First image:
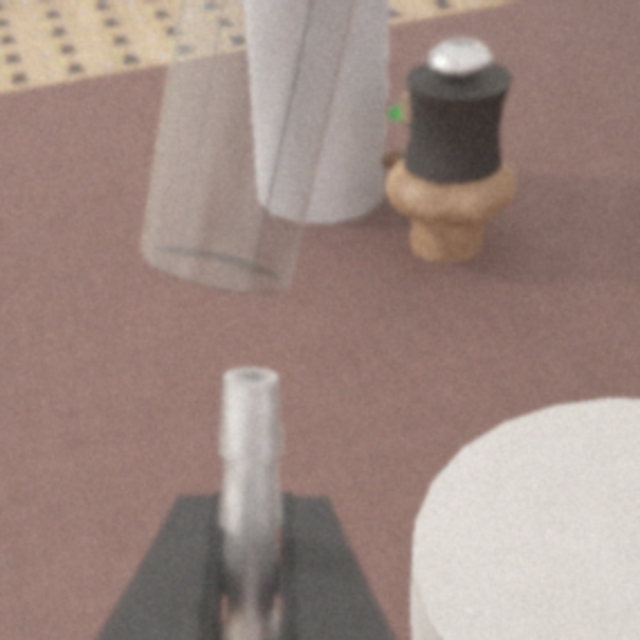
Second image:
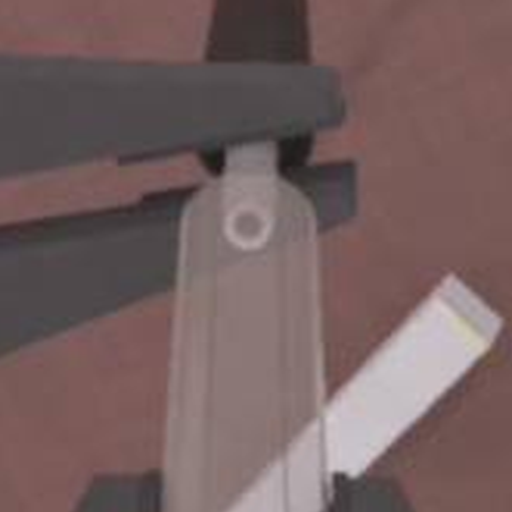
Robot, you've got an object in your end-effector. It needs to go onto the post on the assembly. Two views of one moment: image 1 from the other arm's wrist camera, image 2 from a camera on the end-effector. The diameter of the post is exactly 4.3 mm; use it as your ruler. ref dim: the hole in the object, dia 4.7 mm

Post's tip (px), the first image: (251, 376)
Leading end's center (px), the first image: (215, 270)
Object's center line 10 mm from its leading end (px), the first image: (250, 93)
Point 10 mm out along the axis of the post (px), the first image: (251, 211)
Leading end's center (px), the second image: (248, 229)
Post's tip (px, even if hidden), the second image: (248, 226)
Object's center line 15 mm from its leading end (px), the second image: (247, 373)
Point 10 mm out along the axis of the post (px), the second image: (244, 283)
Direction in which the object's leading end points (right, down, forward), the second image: [0.00, -0.74, 0.68]
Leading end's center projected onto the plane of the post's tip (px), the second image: (250, 195)
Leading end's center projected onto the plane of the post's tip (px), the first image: (216, 373)

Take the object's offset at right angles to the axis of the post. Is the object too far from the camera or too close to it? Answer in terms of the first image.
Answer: Too far from the camera, by 0.8 mm.

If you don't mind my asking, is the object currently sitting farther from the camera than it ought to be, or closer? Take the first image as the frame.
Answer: farther

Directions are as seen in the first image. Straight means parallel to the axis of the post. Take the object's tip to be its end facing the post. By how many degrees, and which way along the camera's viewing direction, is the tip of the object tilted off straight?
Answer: 2.4° away from the camera

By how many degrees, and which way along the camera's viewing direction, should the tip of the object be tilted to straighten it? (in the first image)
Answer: 2.4° toward the camera

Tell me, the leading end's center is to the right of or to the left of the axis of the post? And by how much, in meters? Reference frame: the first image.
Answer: Left, 0.0022 m

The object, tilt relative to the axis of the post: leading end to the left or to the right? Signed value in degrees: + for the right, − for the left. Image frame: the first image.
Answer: -12.2

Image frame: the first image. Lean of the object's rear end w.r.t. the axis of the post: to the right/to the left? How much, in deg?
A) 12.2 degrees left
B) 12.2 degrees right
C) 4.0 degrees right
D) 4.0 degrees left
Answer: B

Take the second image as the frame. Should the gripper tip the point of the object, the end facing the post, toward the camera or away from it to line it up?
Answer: Away from it
